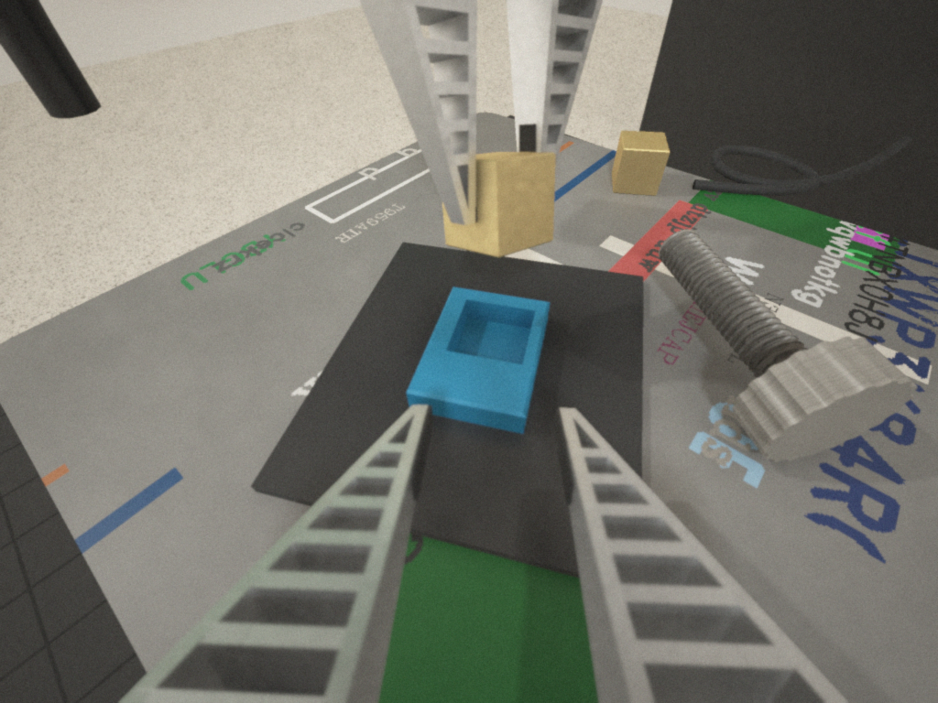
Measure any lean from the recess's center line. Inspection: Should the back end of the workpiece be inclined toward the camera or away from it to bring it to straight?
The back end should be inclined 21.3° toward the camera.
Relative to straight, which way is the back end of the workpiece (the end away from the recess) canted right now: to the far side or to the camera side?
Far side
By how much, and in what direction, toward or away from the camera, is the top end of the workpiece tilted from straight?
21.3° away from the camera
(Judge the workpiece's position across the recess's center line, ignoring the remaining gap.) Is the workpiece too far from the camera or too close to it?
Too far from the camera, by 6 mm.
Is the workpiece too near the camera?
No
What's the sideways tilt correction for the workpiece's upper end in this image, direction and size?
Right, 3.0°
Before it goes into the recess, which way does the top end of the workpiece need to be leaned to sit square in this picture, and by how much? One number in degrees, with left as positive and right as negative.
-3.0°
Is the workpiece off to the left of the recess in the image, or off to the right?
It's off to the right.
